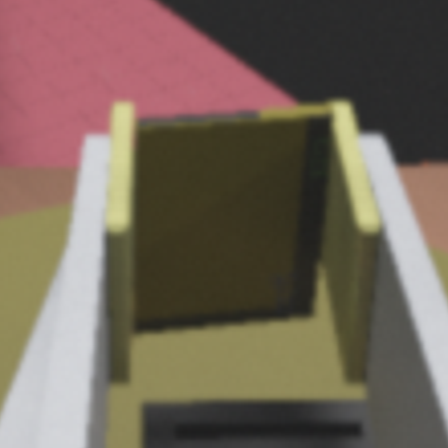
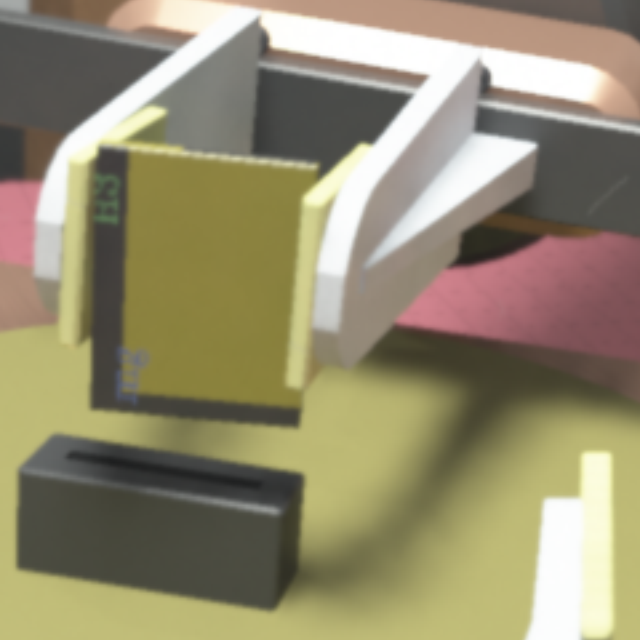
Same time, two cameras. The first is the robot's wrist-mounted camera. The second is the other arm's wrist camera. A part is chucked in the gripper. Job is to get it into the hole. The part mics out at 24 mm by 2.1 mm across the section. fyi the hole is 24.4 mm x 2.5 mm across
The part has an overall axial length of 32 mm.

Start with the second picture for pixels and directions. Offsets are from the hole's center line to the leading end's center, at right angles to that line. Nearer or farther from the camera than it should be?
nearer
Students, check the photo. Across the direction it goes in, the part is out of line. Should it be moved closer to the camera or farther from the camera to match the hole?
Farther
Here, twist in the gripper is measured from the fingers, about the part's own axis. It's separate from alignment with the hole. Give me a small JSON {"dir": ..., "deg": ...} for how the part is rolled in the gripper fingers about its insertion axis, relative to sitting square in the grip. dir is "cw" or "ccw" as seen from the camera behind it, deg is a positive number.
{"dir": "ccw", "deg": 9}
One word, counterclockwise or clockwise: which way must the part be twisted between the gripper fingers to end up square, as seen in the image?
clockwise
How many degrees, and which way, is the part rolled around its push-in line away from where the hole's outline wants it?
8° counterclockwise.
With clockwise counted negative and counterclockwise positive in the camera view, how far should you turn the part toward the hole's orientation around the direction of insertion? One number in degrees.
-8°
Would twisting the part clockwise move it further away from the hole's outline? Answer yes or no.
No
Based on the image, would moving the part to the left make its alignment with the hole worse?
No
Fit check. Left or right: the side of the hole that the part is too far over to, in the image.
Right
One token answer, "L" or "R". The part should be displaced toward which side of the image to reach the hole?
L
